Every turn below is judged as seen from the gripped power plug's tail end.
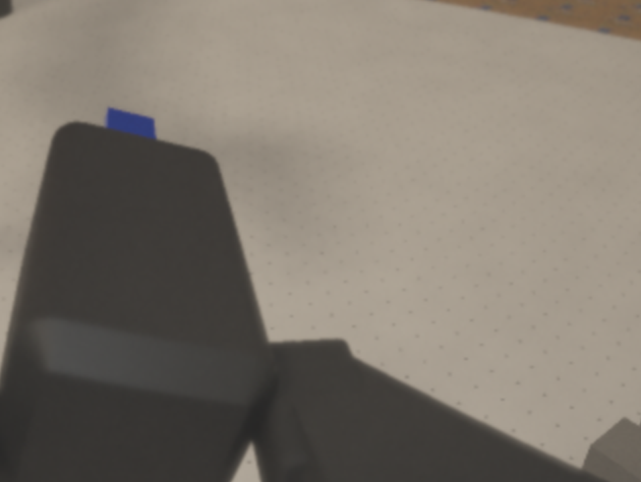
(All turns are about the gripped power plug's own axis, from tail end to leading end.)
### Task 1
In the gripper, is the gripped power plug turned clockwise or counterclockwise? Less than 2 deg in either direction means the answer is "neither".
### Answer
clockwise

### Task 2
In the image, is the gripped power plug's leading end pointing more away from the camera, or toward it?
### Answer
away
